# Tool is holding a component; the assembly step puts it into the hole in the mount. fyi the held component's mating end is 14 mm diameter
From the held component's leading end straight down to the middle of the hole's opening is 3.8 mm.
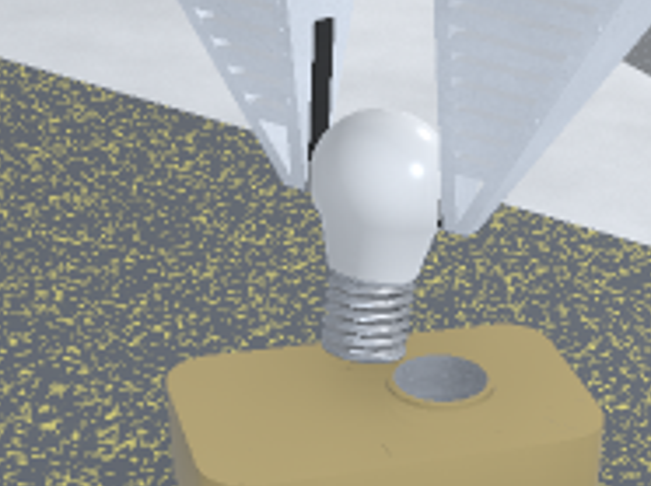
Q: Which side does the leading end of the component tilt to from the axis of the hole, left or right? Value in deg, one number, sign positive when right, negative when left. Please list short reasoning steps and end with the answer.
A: Leading end at [363, 349]
30 mm back along its center line: [385, 172]
If it were straight, that would be at [362, 181]
The difference has a component of 21.6 px right
At about 6.67 px/mm, that's 21.6 / 6.67 = 3.2 mm
Its tail end leans asin(3.2 / 30) = 6° that way, so its leading end points left
=> -6
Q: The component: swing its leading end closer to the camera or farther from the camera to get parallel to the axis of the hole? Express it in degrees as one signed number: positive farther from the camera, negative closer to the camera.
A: 10
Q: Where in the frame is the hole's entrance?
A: [441, 377]
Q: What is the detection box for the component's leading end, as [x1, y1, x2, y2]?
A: [320, 335, 404, 364]
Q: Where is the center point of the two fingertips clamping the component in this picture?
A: [381, 207]
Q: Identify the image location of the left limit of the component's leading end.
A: [320, 344]
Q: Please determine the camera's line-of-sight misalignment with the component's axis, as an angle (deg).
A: 70 deg
